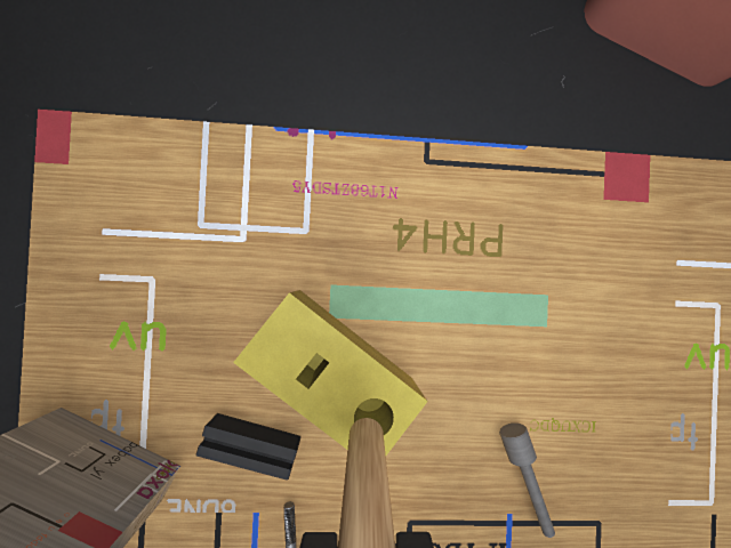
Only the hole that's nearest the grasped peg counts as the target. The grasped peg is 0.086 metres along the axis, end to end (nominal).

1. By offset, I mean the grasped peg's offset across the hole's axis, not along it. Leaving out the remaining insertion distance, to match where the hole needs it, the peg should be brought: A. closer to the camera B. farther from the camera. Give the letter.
A
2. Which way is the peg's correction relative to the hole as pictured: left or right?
Right
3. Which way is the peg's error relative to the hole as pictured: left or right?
Left
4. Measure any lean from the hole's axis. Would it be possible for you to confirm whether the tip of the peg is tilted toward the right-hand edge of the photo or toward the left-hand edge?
It is tilted toward the right-hand edge.
